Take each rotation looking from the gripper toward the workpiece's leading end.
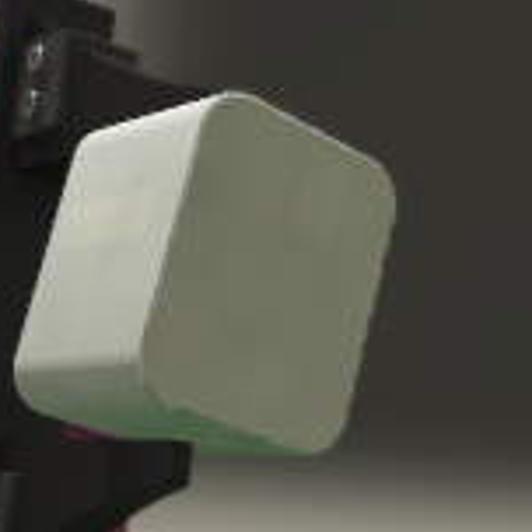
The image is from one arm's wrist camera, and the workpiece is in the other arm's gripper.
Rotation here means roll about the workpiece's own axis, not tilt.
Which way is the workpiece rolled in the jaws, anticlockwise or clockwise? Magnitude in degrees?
anticlockwise, 9°
